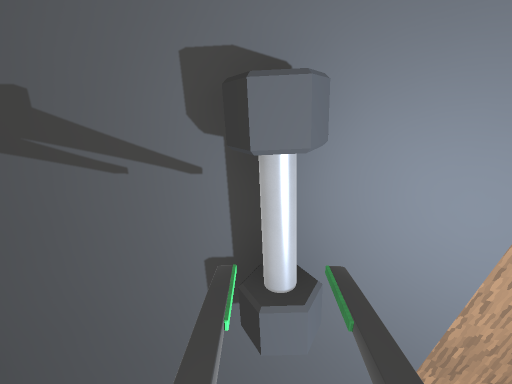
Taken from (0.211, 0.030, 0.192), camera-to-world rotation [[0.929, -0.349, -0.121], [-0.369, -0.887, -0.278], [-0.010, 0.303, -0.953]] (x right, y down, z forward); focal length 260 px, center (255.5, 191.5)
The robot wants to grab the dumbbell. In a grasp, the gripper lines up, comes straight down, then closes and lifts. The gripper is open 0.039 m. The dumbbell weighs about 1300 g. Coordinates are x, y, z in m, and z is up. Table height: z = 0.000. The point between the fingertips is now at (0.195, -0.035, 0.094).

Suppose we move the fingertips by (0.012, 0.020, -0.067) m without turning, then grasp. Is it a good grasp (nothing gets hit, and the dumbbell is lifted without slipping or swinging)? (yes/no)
no

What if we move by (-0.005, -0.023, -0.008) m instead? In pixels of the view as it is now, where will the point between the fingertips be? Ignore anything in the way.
(285, 299)

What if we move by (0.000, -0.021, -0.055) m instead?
(285, 245)

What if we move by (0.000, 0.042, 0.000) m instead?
(244, 182)

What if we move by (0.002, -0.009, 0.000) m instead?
(291, 284)

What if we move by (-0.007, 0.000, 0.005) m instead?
(265, 280)

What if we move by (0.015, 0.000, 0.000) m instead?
(312, 257)

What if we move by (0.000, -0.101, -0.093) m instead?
(311, 298)
